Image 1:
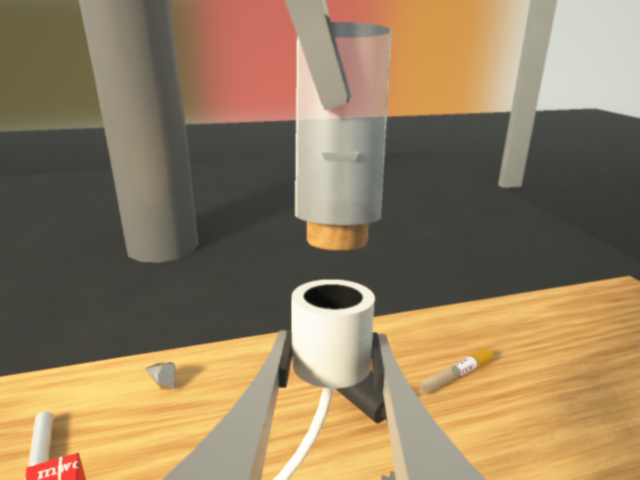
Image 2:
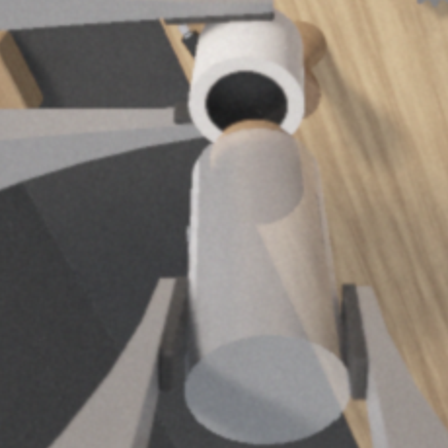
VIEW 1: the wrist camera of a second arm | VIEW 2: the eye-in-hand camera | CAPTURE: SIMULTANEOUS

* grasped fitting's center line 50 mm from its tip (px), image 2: [265, 349]
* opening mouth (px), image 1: [333, 296]
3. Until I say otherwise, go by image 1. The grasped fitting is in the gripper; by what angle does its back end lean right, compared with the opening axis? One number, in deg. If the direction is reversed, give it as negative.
0
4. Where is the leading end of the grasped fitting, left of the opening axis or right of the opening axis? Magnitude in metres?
right, 0.0008 m
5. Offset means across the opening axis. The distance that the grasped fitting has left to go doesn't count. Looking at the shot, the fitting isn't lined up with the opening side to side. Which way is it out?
Right
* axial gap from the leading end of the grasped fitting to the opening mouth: 0.0165 m
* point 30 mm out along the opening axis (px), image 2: [240, 194]
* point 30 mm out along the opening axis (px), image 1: [335, 199]
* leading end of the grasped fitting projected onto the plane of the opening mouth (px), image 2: [257, 108]
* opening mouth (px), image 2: [246, 105]
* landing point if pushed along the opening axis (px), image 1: [335, 292]
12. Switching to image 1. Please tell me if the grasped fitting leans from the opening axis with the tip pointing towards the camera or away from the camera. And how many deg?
towards, 4 degrees
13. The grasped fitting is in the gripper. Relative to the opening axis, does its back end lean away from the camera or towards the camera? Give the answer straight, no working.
away
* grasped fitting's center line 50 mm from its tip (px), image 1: [343, 63]
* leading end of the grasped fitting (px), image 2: [255, 154]
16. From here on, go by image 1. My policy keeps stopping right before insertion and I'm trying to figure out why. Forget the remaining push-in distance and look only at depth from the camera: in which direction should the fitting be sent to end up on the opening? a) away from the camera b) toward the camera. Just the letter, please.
b
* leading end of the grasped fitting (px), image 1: [337, 242]
